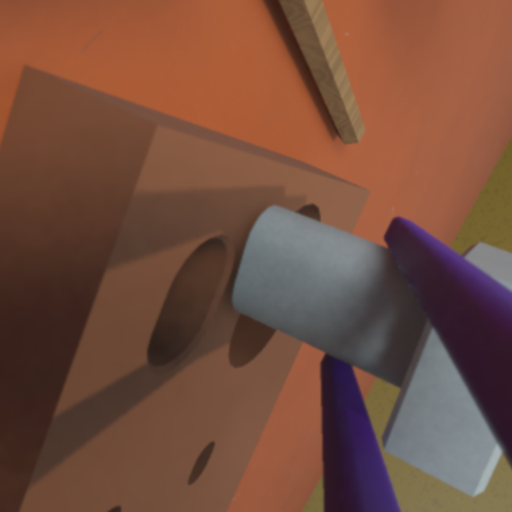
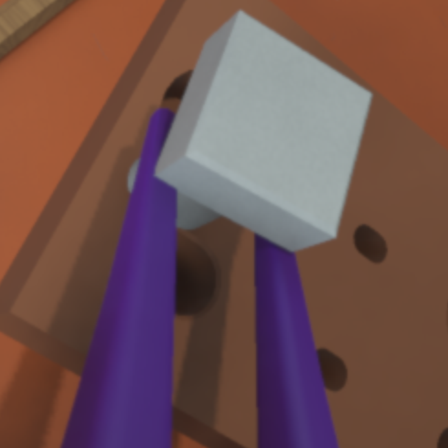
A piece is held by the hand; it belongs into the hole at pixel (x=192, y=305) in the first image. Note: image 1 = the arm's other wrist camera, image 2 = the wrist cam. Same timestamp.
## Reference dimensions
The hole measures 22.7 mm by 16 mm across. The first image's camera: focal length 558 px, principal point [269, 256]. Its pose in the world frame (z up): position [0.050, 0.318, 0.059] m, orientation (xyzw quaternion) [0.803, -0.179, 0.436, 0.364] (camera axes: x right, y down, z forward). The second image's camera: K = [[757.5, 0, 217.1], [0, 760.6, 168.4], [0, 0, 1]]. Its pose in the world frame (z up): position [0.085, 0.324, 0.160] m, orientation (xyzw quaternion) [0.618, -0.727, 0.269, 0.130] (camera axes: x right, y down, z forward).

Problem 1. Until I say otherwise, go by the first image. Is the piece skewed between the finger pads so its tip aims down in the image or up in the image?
down
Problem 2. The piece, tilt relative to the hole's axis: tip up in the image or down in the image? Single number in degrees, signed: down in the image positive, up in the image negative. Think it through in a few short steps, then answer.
Tip at [258, 259]
30 mm back along its center line: [422, 329]
If it were straight, that would be at [417, 342]
The difference has a component of 13.6 px up in the image
At about 6.41 px/mm, that's 13.6 / 6.41 = 2.1 mm
Its tail end leans asin(2.1 / 30) = 4° that way, so its tip points down in the image
Final answer: +4
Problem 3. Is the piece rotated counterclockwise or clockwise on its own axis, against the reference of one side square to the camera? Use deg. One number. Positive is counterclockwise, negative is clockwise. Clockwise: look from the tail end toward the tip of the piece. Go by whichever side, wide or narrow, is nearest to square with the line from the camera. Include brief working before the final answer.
Across its tip, its midline runs from [243, 309] to [274, 205]
Square to the camera, that would run from [236, 311] to [280, 207]
So it's rolled about 17° counterclockwise
Final answer: +17
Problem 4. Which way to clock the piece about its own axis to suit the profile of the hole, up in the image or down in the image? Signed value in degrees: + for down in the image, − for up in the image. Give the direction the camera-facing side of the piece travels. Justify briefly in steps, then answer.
Across its tip, its midline runs from [243, 309] to [274, 205]
Matched to the hole, that would run from [241, 310] to [276, 206]
So it's rolled about 5° down in the image
Final answer: -5
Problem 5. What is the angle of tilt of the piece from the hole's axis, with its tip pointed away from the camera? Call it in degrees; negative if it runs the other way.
+1
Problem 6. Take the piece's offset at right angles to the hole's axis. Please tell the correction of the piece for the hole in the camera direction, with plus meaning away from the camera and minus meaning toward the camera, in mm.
-10.4 mm
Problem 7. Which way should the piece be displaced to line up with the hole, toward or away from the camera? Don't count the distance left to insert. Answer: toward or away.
toward
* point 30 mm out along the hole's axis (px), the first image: [362, 405]
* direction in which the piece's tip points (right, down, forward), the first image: [-0.86, -0.36, 0.37]
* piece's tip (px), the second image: [171, 191]
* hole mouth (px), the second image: [172, 268]
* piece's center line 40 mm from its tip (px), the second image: [272, 131]
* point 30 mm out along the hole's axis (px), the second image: [254, 247]
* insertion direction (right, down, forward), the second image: [-0.52, 0.23, 0.82]
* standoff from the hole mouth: 1.8 mm
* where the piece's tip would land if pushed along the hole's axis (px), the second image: [167, 193]
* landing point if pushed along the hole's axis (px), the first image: [250, 254]
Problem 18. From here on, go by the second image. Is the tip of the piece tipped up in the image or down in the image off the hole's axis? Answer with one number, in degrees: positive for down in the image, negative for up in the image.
+3
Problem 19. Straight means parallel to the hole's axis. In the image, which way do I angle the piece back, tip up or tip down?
Tip up
